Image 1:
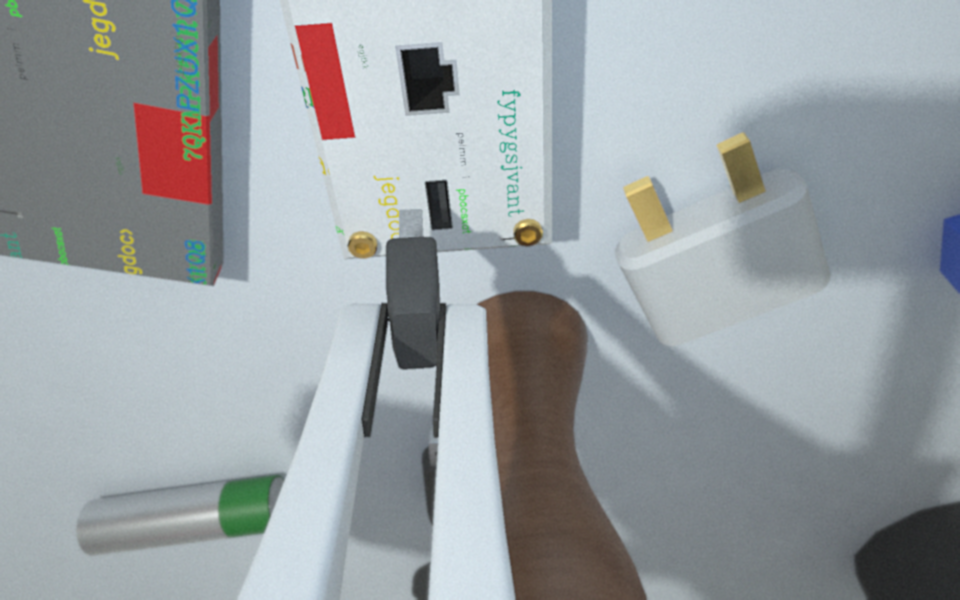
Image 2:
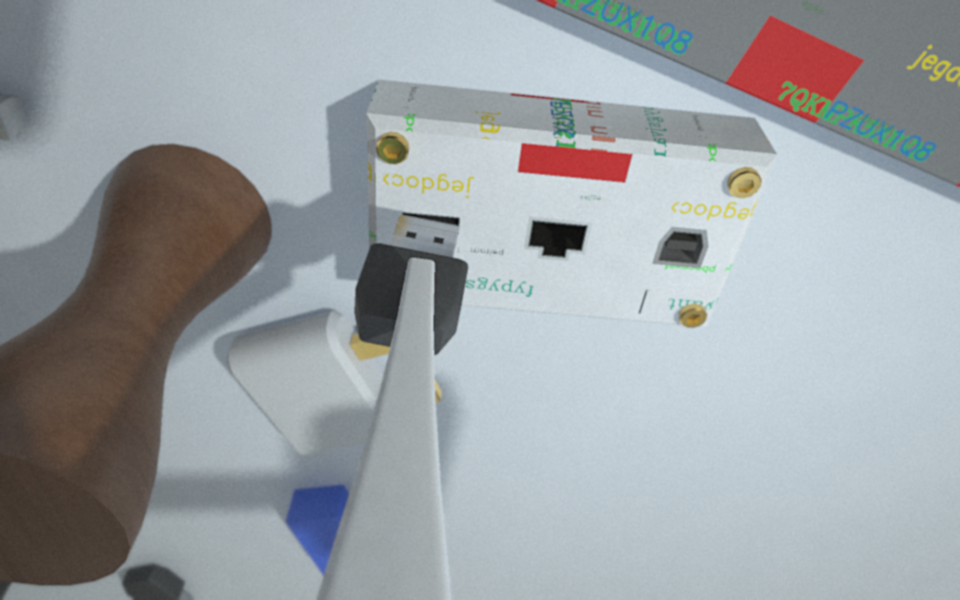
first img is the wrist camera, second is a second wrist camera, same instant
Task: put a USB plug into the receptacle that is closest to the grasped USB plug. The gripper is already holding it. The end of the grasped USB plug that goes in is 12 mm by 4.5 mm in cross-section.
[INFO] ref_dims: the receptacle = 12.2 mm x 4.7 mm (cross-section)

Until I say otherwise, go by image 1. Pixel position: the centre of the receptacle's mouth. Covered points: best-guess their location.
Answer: [439, 205]
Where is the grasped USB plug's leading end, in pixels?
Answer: [412, 232]
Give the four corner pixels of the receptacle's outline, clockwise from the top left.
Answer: [424, 181], [447, 179], [453, 228], [431, 230]
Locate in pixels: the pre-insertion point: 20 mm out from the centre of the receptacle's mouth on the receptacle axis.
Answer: [437, 264]
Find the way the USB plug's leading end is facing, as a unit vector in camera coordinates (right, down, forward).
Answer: [-0.10, -0.69, 0.71]
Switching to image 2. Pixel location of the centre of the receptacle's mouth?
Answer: [430, 223]
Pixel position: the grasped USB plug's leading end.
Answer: [428, 228]
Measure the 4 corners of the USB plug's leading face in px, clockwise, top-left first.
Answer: [399, 213], [459, 225], [456, 243], [397, 231]
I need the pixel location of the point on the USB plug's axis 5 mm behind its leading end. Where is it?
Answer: [424, 244]
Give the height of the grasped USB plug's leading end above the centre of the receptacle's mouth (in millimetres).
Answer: 9
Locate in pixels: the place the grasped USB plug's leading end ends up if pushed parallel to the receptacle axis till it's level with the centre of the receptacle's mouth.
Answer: [432, 203]
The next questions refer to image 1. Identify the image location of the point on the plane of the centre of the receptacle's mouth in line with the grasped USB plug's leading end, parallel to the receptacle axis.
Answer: [413, 206]
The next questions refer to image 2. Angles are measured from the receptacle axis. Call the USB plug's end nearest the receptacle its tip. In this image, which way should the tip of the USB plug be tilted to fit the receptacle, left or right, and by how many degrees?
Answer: Left, 3.5 degrees
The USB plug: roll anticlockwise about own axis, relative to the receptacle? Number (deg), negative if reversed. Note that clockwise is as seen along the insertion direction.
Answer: -4.5
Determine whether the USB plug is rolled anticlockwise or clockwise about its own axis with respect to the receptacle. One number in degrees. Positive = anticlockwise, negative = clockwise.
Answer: -4.5
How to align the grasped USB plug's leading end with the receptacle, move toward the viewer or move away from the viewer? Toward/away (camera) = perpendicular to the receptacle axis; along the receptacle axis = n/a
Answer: Away
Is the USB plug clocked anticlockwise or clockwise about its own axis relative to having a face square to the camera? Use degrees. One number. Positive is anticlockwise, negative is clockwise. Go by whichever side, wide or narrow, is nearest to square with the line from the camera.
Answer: 5.3
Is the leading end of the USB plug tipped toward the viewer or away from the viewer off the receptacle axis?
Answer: Toward
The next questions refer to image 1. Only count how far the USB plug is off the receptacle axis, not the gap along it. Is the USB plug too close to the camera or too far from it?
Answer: Too far
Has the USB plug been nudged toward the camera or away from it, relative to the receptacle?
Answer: Away from it
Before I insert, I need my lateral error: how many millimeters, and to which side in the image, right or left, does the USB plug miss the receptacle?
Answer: 5 mm, left
